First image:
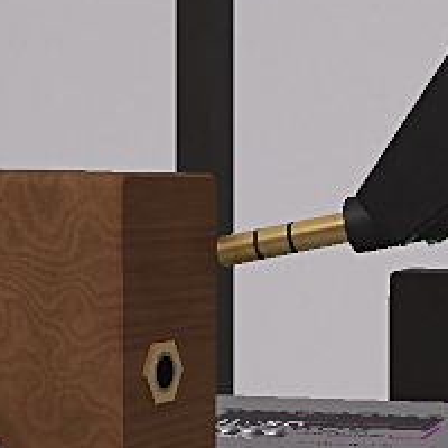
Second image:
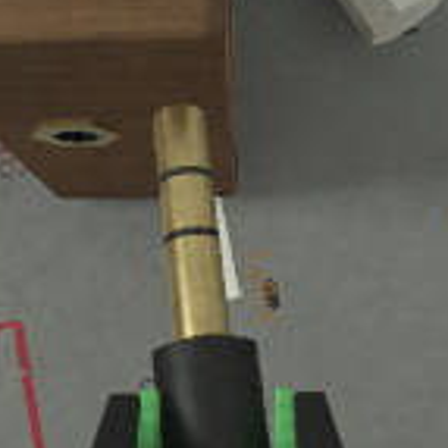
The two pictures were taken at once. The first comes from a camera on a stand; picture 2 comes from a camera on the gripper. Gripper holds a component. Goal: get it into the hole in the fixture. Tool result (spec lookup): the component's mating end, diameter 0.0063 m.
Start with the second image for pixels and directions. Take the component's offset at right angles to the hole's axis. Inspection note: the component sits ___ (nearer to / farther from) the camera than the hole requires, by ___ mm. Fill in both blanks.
Nearer to, 25.5 mm
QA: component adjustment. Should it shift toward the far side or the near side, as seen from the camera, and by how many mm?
Far side, 25.5 mm
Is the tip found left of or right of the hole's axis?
right
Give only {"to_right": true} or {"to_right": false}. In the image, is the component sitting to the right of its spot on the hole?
{"to_right": true}
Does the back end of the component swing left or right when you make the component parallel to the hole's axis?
left
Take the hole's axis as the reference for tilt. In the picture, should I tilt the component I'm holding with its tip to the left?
No
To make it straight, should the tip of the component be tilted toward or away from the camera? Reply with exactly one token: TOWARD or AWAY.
TOWARD
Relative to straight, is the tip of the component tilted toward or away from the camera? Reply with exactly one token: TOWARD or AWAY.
AWAY
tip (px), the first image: (219, 252)
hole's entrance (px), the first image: (164, 372)
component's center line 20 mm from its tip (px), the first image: (308, 234)
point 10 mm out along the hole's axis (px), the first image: (209, 374)
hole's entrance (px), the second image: (75, 136)
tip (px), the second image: (178, 110)
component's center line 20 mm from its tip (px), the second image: (194, 265)
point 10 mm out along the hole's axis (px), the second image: (74, 203)
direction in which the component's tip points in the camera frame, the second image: [-0.11, -0.86, 0.50]
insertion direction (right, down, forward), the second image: [-0.01, -0.95, 0.31]
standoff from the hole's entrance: 2.7 mm
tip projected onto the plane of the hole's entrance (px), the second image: (178, 88)
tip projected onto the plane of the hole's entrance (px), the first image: (207, 252)
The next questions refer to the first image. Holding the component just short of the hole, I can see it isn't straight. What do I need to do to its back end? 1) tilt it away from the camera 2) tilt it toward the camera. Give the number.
2
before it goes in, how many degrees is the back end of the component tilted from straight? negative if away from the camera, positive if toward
-5°
